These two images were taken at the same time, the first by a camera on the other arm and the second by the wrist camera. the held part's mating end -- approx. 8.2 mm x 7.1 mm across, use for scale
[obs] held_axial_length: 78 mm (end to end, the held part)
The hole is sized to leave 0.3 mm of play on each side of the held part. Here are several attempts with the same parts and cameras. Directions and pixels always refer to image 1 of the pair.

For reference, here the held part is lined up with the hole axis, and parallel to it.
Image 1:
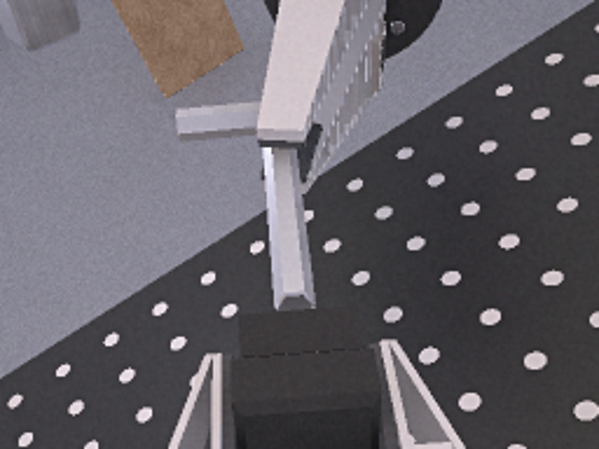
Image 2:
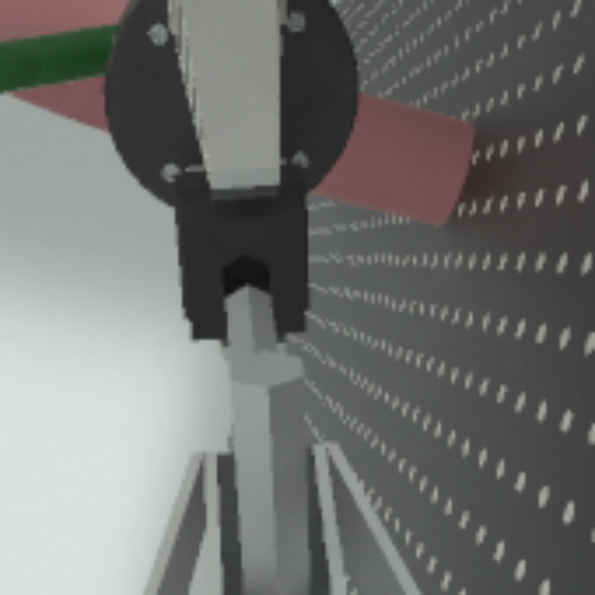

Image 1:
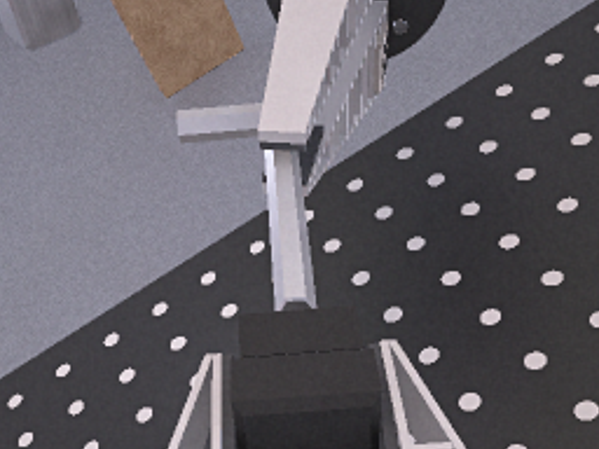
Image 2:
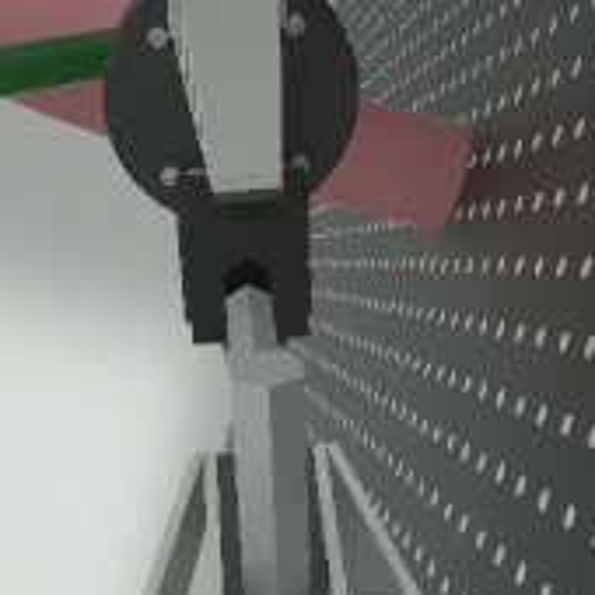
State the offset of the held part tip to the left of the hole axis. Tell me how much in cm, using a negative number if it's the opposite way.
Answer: 0.0
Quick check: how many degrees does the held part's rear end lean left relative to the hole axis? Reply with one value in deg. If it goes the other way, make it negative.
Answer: 0
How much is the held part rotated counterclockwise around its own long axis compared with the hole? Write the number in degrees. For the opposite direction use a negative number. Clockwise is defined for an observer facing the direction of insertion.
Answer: 0
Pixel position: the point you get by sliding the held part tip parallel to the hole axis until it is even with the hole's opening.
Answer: (299, 347)
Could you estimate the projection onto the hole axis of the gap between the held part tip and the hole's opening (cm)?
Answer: 1.0

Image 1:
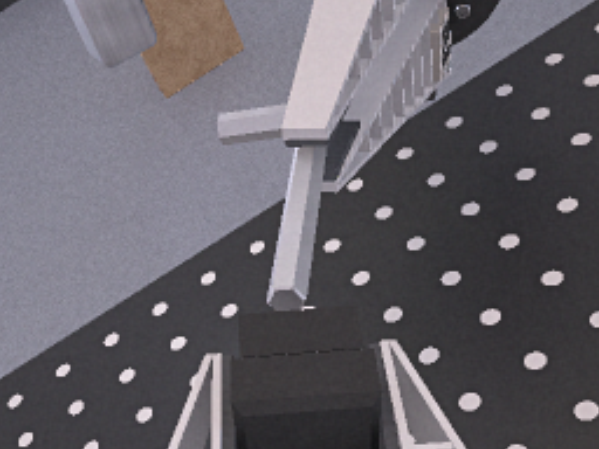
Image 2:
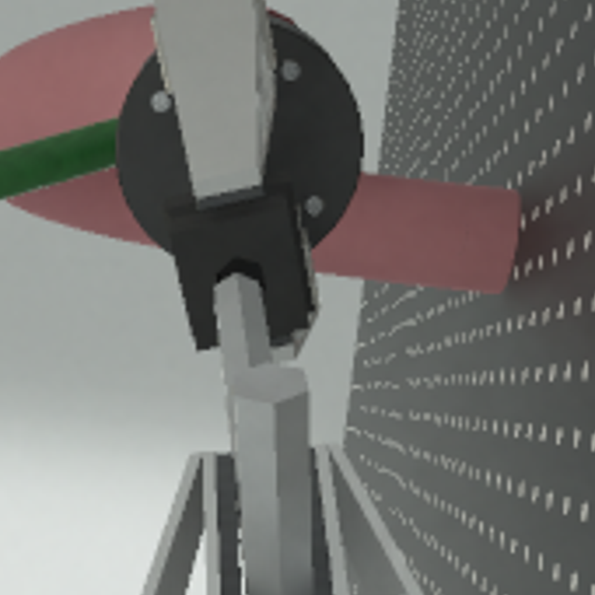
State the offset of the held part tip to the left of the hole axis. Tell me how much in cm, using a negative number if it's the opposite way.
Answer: 0.2
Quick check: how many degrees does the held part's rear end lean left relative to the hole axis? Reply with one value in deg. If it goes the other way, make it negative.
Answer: -9
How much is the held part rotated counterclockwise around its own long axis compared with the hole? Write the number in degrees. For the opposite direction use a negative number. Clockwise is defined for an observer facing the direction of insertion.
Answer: -8
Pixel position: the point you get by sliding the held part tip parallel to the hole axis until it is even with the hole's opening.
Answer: (290, 347)
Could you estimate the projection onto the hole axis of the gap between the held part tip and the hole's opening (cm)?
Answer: 1.3

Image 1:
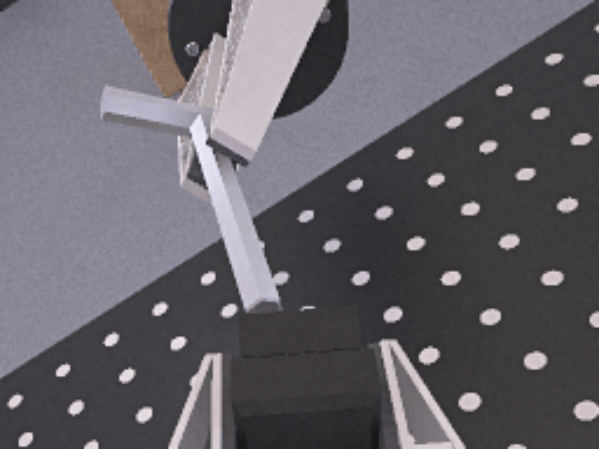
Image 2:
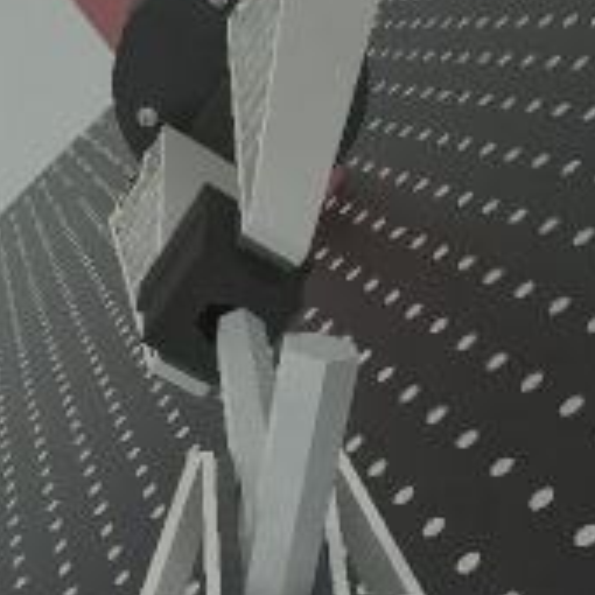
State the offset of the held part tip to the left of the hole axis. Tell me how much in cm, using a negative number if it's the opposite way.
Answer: 0.6
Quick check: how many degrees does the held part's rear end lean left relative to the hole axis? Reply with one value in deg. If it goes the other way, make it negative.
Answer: 10
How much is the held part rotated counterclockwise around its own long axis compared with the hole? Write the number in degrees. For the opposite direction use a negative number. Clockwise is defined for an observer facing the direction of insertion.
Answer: 24
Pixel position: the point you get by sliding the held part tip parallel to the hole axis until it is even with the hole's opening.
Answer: (267, 352)
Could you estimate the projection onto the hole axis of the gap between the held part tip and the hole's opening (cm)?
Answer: 1.1

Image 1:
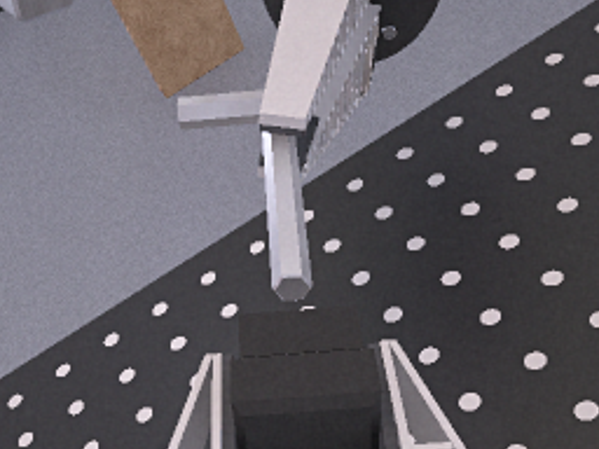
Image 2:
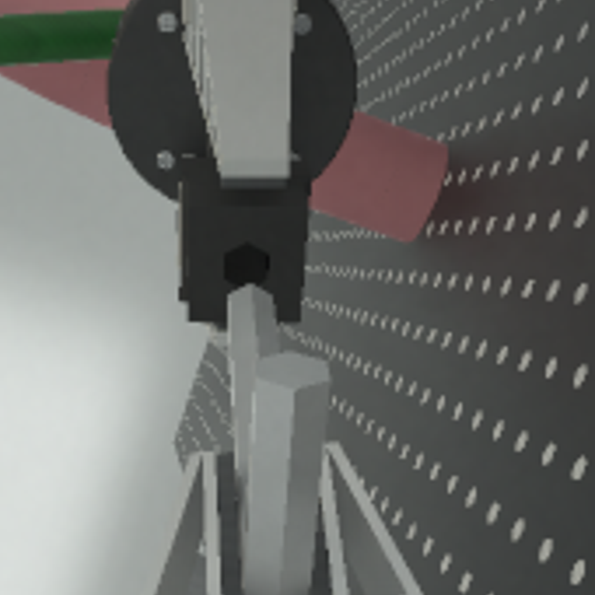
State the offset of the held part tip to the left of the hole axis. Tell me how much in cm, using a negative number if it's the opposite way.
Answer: 0.0
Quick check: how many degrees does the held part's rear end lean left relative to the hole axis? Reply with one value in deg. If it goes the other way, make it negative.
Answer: 0
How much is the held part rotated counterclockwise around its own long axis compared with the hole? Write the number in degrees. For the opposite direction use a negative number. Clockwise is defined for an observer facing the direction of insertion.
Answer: 0
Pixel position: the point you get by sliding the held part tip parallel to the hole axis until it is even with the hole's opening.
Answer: (298, 348)
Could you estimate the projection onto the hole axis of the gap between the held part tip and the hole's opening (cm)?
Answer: 1.7

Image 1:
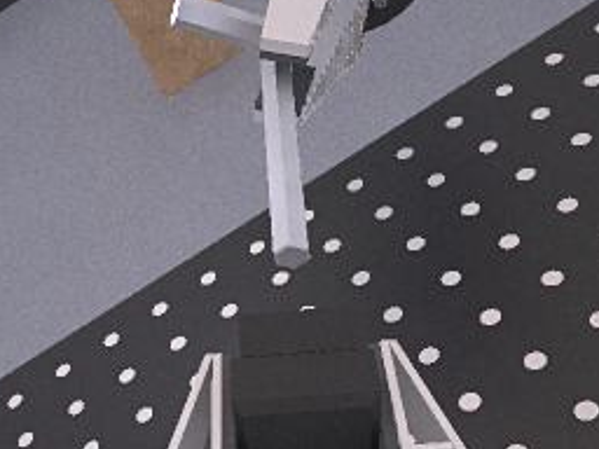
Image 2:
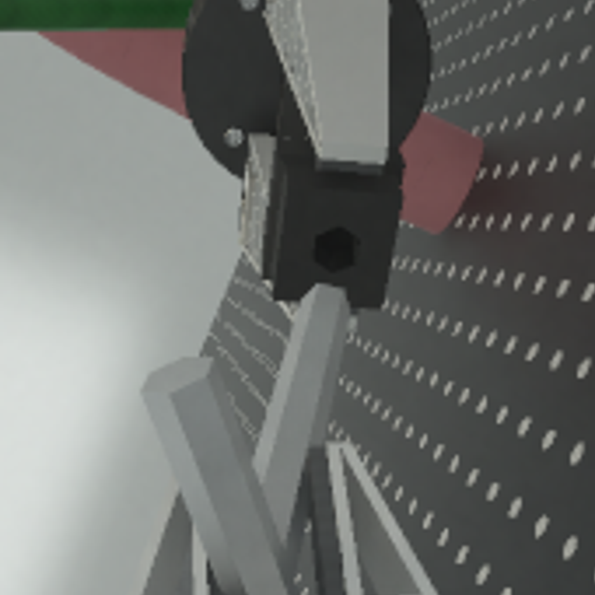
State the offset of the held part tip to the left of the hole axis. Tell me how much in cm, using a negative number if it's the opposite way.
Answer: 0.0
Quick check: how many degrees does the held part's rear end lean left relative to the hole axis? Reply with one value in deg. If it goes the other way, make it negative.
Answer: -1
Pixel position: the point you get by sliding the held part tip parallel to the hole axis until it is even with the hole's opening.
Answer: (299, 336)
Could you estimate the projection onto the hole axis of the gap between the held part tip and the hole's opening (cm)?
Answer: 2.3
